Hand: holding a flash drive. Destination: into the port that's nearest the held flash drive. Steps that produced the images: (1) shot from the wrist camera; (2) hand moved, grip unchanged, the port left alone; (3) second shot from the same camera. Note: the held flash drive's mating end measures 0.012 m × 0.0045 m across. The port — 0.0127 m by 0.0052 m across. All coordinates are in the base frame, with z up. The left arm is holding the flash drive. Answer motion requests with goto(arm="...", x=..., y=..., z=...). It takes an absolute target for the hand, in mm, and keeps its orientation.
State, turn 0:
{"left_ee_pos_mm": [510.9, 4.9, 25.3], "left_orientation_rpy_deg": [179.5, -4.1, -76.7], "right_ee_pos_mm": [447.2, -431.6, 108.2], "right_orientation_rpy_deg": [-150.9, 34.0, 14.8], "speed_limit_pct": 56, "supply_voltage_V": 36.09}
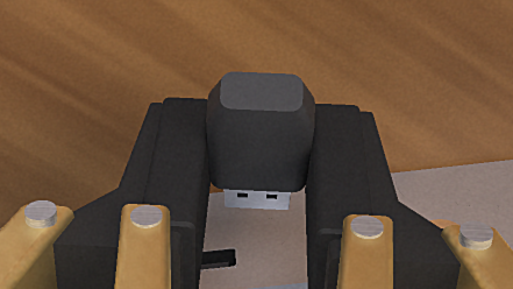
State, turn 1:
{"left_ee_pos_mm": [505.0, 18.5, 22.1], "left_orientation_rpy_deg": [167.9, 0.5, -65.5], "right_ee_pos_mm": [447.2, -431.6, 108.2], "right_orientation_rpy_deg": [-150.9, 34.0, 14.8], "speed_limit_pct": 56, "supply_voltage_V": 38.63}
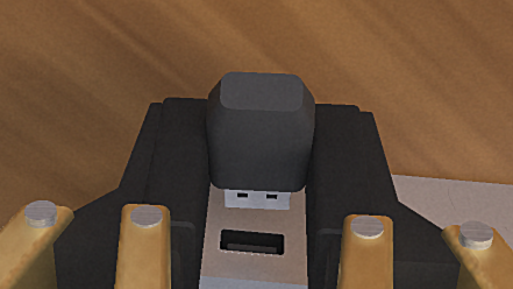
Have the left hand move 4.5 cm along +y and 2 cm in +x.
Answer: goto(arm="left", x=525.0, y=63.5, z=22.1)

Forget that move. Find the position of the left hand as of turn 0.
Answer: [510.9, 4.9, 25.3]

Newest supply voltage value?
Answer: 38.63 V

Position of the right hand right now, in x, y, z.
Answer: [447.2, -431.6, 108.2]
